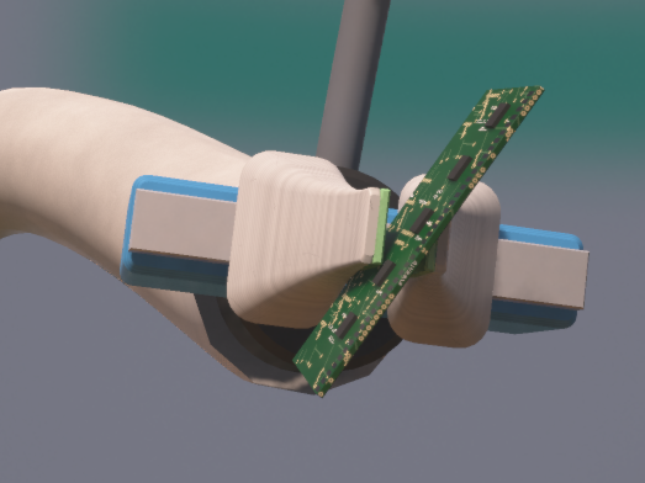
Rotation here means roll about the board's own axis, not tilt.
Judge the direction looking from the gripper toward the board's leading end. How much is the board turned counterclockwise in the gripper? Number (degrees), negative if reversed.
28
